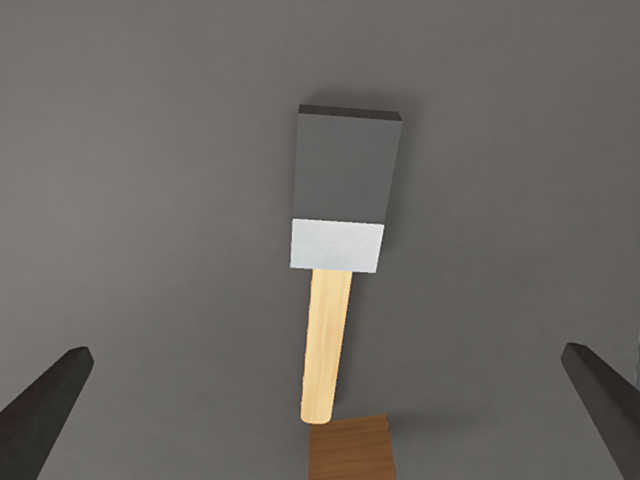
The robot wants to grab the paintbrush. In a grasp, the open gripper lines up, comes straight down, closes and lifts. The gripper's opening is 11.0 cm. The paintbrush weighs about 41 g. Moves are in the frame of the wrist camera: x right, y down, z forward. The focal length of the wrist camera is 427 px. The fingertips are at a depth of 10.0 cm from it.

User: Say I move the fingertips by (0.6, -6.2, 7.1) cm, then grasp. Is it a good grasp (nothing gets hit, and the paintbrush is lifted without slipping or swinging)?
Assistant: Yes
